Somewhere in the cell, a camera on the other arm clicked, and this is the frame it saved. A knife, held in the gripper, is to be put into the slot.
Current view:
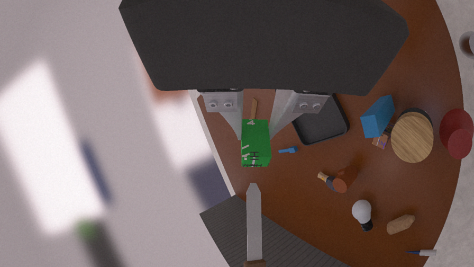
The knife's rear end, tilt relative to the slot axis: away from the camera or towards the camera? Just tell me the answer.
Away

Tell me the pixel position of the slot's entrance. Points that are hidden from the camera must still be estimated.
(254,165)

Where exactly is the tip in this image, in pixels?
(253,183)

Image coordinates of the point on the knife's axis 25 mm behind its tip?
(254,212)

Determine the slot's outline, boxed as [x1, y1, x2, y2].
[246, 164, 261, 165]

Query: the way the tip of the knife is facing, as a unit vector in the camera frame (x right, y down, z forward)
[-0.01, -0.91, 0.43]

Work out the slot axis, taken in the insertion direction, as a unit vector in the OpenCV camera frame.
[0.00, -0.83, 0.56]

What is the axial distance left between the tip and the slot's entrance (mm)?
17.3

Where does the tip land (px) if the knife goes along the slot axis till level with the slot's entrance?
(252,164)
